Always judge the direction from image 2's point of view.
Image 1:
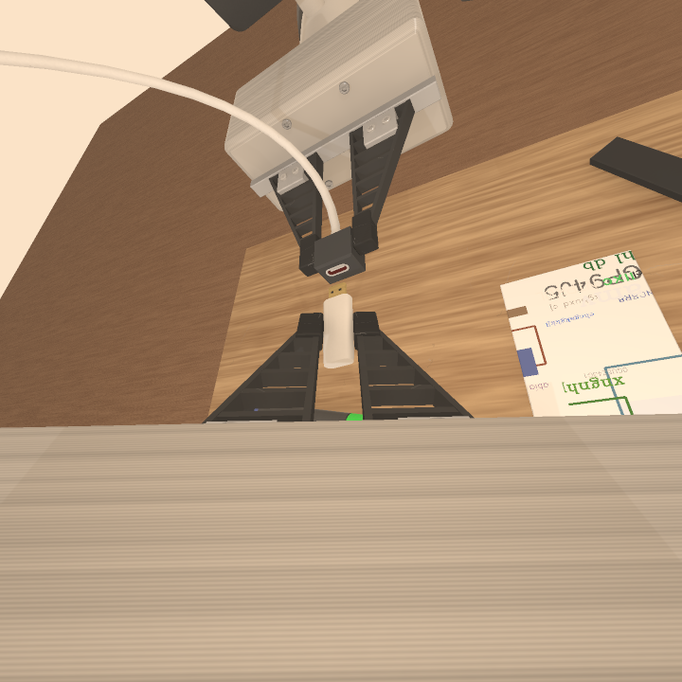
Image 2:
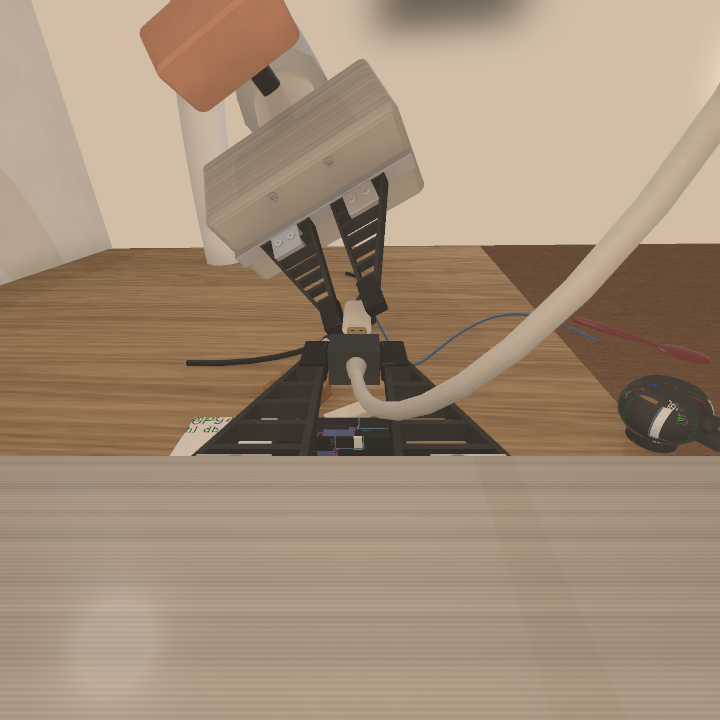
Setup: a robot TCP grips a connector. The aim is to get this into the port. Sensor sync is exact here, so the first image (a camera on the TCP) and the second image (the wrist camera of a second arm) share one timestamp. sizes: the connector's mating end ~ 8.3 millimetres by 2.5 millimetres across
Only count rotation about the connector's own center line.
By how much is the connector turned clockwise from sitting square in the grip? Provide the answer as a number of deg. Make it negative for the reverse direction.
29
